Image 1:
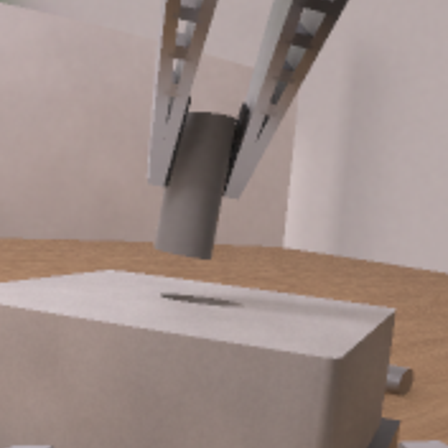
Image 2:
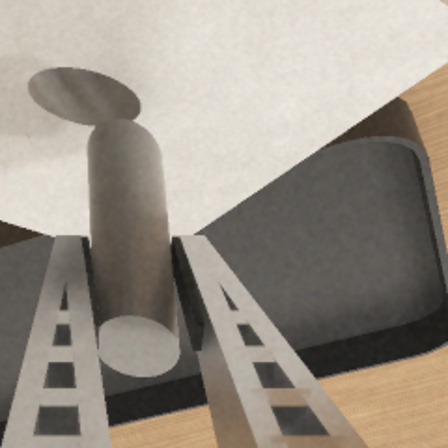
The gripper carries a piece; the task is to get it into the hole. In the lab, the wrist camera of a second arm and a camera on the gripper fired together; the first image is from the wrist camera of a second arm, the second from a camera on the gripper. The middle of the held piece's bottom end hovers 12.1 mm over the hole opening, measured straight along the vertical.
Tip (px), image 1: [181, 253]
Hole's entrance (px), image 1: [201, 300]
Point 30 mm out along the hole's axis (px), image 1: [212, 189]
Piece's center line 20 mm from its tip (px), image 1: [194, 180]
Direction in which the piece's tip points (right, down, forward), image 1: [-0.18, 0.98, 0.13]
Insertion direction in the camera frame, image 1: [-0.10, 0.98, 0.16]
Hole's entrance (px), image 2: [85, 98]
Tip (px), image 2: [125, 158]
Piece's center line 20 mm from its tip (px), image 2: [131, 253]
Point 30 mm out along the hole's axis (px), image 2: [104, 235]
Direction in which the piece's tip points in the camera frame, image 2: [0.01, -0.84, 0.54]
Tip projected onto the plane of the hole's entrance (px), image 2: [116, 106]
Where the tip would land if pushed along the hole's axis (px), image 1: [178, 297]
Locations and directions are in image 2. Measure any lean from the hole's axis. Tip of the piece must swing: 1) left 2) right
1
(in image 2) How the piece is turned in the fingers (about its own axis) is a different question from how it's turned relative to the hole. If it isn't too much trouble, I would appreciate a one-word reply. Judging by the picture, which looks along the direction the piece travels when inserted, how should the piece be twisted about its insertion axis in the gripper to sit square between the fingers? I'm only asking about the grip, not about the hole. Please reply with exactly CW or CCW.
CW
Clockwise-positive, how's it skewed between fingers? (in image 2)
-16°
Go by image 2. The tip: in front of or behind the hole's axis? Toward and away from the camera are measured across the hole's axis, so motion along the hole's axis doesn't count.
Behind
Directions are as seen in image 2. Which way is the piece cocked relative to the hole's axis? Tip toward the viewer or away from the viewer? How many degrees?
1° away
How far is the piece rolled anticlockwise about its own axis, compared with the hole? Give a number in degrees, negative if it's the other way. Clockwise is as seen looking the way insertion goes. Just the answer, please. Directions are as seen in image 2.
-39
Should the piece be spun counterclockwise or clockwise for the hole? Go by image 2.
Counterclockwise
